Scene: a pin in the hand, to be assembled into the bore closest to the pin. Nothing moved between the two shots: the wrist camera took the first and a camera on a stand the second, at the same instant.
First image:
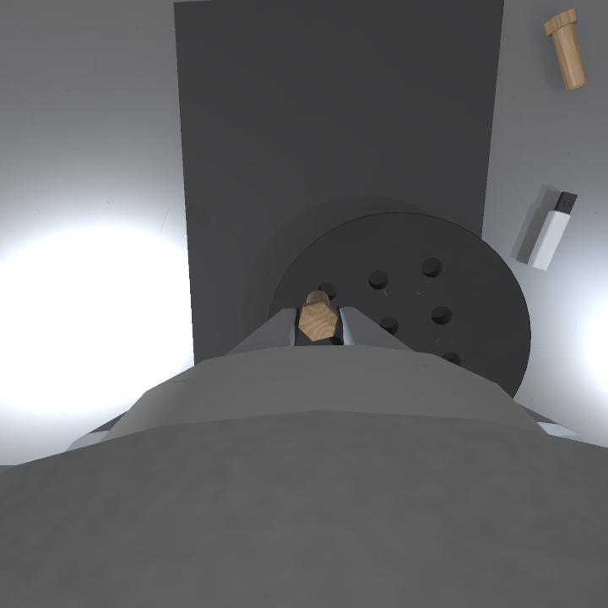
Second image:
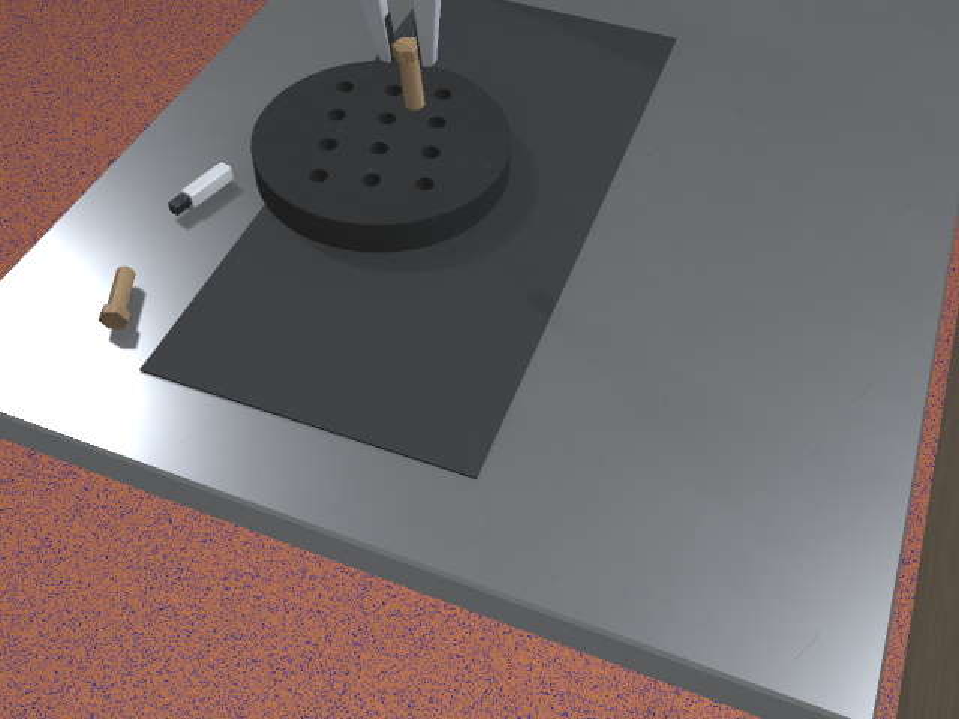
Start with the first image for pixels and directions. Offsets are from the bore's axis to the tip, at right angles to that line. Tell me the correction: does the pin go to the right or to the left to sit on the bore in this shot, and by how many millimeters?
To the left, 1.0 millimeters
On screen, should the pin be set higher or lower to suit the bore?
lower
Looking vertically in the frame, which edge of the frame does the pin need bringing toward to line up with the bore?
The bottom edge
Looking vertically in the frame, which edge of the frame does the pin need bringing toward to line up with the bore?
The bottom edge
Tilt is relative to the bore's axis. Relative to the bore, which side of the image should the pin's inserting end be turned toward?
Right
